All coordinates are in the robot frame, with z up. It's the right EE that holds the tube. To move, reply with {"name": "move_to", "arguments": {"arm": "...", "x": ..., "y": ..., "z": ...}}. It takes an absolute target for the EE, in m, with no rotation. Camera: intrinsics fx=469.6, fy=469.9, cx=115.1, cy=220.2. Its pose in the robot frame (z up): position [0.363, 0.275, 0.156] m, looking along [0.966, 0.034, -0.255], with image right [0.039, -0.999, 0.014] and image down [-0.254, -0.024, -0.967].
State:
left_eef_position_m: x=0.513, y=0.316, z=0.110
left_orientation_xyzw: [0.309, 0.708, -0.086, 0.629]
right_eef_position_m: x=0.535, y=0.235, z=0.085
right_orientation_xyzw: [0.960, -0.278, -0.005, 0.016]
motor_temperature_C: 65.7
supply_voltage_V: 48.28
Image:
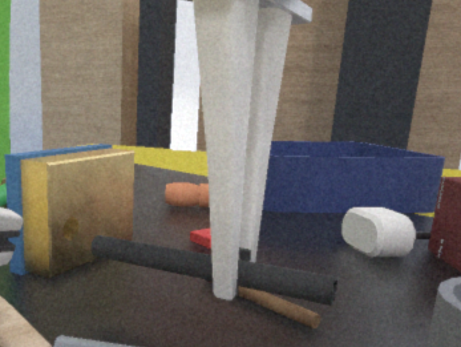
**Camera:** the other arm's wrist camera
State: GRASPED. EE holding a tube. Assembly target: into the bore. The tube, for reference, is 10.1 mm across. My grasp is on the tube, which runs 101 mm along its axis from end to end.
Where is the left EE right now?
x=0.513, y=0.316, z=0.110
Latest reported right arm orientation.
[0.960, -0.278, -0.005, 0.016]
